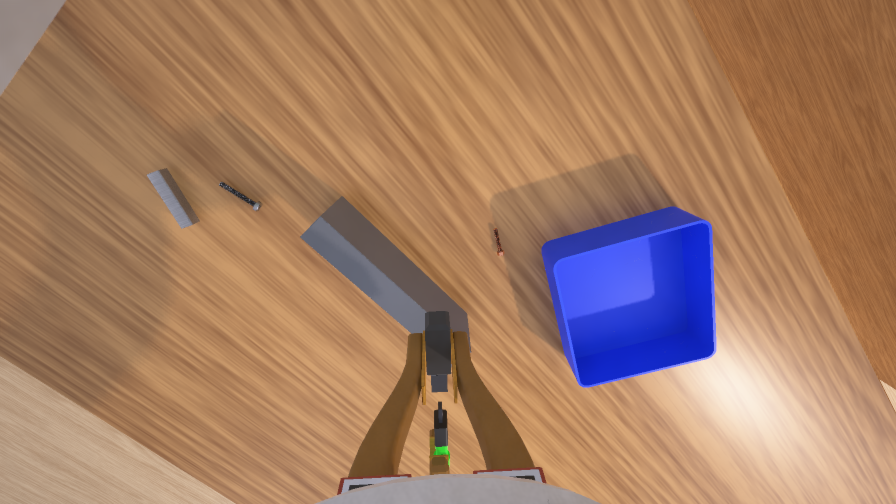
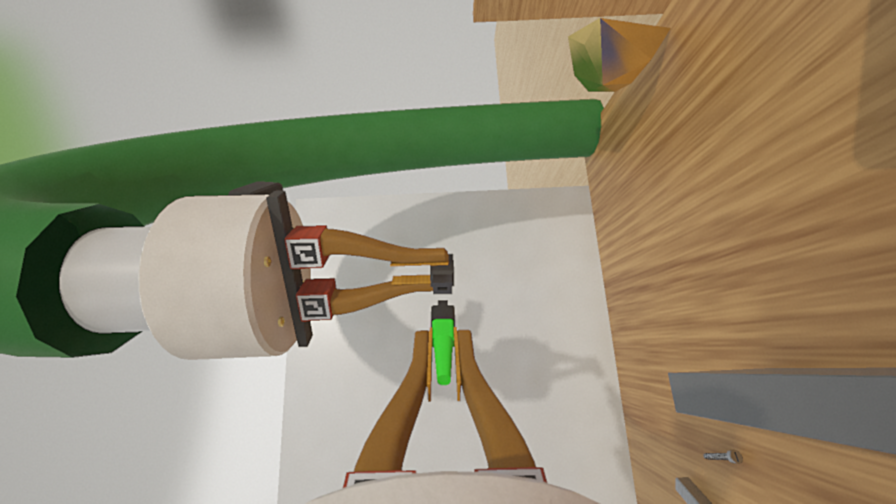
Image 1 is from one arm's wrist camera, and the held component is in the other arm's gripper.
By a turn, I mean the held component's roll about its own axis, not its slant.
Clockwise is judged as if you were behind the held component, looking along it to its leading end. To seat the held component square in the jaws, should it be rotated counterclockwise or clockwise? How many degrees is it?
0°
